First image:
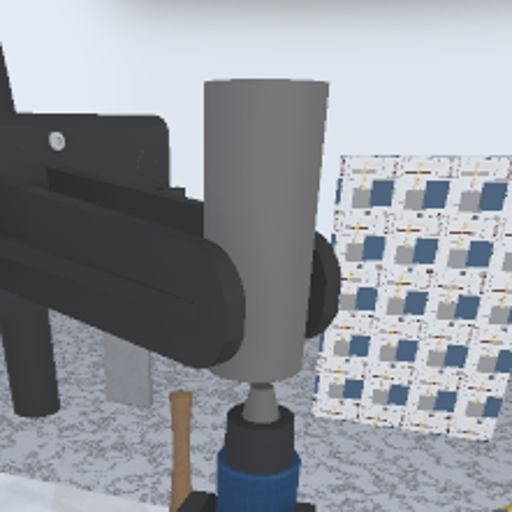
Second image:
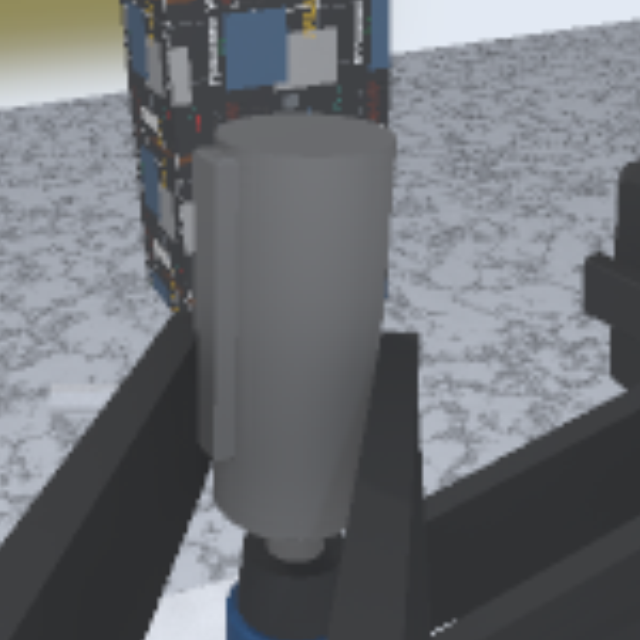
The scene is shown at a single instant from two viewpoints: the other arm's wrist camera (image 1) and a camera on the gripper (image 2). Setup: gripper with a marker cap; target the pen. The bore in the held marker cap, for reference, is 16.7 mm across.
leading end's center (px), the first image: [253, 364]
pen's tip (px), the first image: [262, 385]
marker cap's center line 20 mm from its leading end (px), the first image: [258, 258]
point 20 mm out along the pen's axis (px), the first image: [267, 281]
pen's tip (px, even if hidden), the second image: [296, 503]
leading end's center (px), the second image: [290, 495]
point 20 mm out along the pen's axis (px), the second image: [301, 364]
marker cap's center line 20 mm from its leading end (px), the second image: [296, 350]
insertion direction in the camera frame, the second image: [0.00, 0.92, 0.40]
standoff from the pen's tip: 0.0033 m
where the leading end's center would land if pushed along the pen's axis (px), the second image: [289, 517]
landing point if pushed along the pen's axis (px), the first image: [252, 380]

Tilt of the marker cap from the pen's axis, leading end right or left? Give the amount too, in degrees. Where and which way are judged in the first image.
0°

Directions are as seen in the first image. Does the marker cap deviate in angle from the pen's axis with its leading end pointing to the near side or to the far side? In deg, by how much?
1° to the far side

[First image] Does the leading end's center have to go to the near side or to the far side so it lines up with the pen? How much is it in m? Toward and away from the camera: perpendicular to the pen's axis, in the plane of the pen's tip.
0.0027 m to the near side

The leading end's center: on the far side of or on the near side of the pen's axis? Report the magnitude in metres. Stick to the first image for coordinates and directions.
0.0027 m to the far side

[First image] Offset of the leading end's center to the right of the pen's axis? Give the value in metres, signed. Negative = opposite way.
-0.0020

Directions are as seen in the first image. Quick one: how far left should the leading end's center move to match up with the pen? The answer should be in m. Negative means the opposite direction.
-0.0020

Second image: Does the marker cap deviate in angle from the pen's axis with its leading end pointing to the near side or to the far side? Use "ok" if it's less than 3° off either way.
ok

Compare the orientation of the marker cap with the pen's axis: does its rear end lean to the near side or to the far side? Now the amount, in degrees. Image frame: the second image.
1° to the far side
